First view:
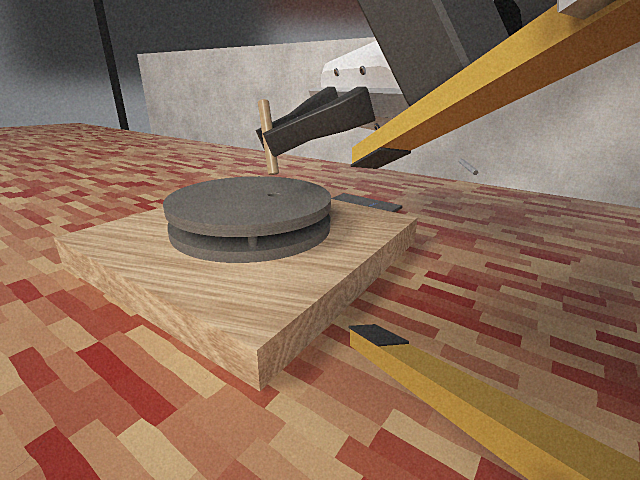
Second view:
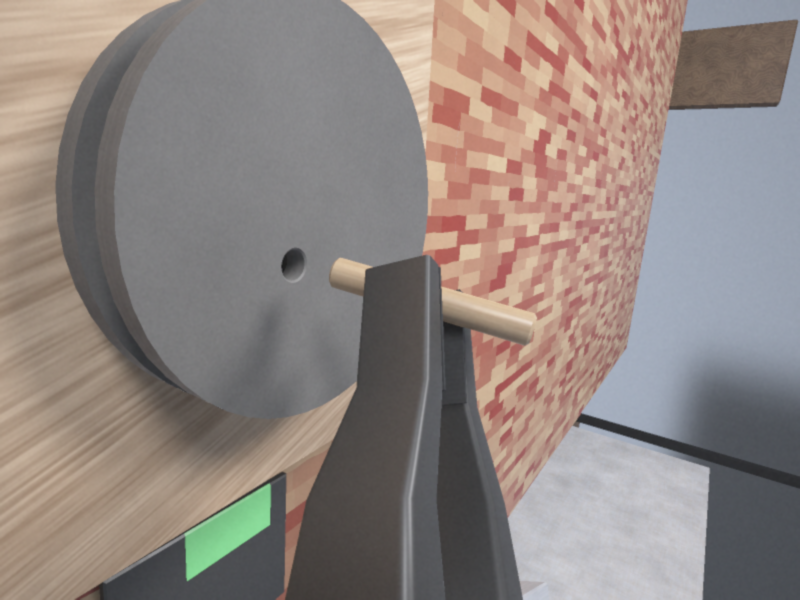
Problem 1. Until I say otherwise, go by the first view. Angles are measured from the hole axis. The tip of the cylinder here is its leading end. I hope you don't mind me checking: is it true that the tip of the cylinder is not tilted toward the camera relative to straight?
No
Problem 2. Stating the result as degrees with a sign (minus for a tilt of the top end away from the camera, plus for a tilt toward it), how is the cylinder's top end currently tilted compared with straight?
-19°
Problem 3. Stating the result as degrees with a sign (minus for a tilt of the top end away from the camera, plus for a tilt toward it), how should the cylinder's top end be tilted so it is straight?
+19°
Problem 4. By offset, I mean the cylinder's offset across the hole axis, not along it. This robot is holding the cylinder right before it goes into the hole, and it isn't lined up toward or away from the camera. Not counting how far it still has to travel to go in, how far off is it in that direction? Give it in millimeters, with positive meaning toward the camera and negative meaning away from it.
+0.8 mm
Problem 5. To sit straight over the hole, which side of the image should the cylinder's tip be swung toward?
Left
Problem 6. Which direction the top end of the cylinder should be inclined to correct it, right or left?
It should be inclined to the right.
